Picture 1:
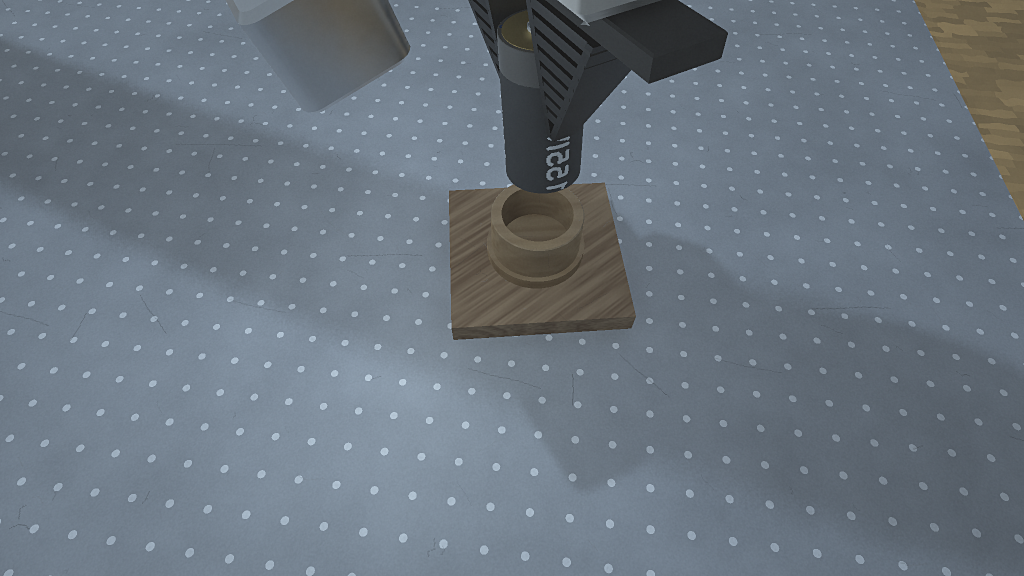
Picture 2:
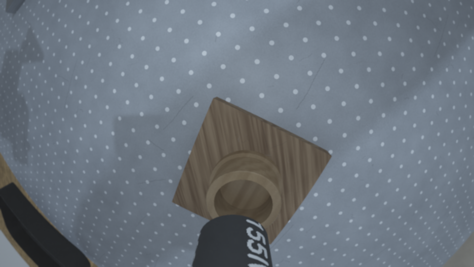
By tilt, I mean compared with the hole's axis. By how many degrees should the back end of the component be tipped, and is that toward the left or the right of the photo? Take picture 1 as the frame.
3°, toward the right.
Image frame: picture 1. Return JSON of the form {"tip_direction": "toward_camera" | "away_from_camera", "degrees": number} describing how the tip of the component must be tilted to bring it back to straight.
{"tip_direction": "away_from_camera", "degrees": 4}
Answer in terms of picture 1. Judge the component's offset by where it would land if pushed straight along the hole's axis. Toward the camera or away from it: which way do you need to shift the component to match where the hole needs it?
Away
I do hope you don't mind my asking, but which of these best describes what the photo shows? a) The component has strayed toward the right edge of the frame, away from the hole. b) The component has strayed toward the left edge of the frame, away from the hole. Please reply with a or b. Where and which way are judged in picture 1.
a
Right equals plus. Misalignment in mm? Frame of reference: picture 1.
1 mm
